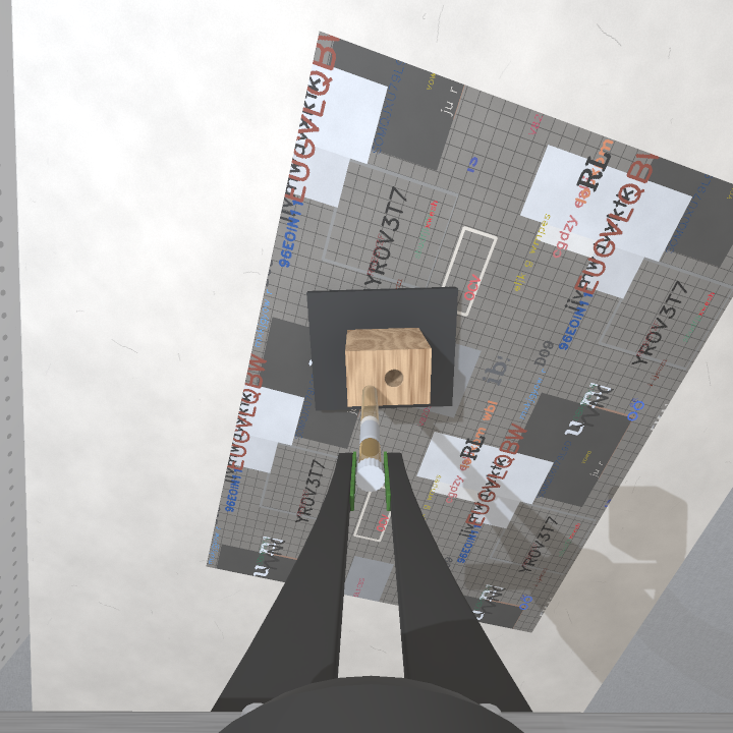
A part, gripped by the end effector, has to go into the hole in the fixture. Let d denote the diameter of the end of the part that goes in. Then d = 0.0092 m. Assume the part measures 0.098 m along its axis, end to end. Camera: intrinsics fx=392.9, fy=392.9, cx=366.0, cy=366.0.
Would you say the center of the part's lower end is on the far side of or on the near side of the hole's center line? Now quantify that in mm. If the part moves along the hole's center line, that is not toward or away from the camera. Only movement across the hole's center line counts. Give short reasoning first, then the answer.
Tip at (369,391), hole at (394,378)
Gap along the axis ≈ 3.1 mm
Pushed straight in, it lands at (369,389)
Its miss has a component of 7.3 px to the far side
Scale that way ≈ 1.48 px/mm
Offset = 7.3 / 1.48 = 4.9 mm
So: far side, 4.9 mm
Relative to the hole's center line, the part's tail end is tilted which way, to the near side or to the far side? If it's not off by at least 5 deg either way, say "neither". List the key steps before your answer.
Tip at (369,391)
50 mm back along its center line: (369,425)
If it were straight, that would be at (372,430)
The difference has a component of 5.4 px to the near side
At about 1.78 px/mm, that's 5.4 / 1.78 = 3.0 mm
Its tail end leans asin(3.0 / 50) = 3° that way, so its tip points to the far side
So: neither
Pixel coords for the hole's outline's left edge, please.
(385,380)
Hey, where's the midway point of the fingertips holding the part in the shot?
(370,458)
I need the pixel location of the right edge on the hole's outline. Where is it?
(403,377)
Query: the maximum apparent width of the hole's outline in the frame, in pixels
19 px
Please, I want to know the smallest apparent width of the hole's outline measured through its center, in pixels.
17 px
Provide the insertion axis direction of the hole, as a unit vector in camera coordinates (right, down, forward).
[-0.02, -0.33, 0.94]
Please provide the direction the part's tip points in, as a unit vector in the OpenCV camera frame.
[0.01, -0.28, 0.96]
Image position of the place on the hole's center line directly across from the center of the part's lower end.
(394,380)
